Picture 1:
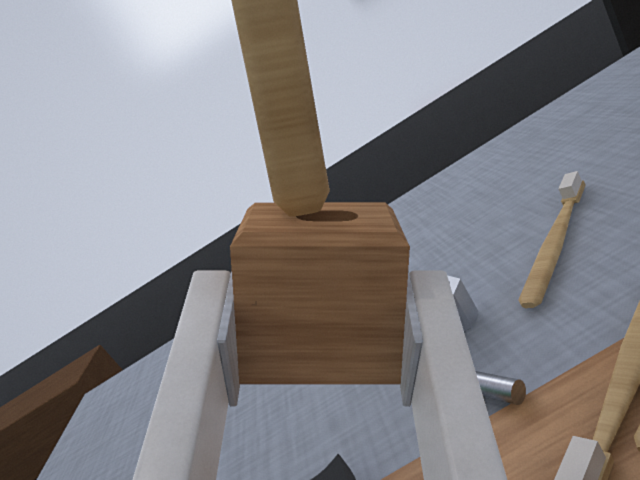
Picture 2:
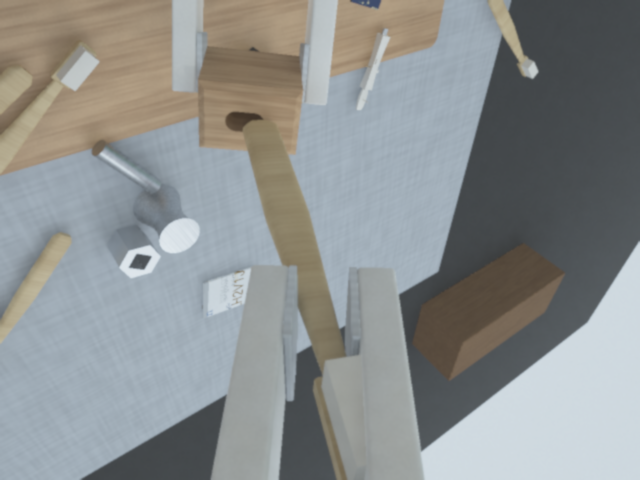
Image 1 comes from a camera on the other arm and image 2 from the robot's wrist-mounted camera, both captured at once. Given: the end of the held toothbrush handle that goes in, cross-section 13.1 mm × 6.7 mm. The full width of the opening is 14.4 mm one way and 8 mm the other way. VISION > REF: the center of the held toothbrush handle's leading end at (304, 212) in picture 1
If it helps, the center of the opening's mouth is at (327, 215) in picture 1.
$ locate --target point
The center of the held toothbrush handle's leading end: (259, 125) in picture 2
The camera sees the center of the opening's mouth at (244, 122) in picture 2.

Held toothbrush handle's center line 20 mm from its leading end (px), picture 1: (288, 125)
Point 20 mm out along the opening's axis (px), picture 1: (327, 128)
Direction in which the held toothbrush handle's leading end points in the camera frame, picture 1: [0.17, 0.93, 0.33]
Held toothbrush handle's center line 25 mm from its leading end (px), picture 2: (270, 161)
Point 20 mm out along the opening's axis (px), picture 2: (242, 149)
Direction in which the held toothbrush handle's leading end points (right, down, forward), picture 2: [-0.24, -0.65, 0.72]
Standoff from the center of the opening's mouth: 0.8 mm
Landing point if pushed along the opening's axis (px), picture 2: (259, 124)
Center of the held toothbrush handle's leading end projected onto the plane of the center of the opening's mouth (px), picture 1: (304, 215)
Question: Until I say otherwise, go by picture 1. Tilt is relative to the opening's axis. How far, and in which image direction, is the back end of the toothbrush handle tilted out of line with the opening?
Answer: 10° to the left
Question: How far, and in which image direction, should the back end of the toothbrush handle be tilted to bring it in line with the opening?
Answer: 10° to the right
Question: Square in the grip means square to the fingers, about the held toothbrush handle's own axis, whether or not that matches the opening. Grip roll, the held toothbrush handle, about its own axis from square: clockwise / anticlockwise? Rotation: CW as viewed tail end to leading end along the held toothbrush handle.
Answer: Clockwise
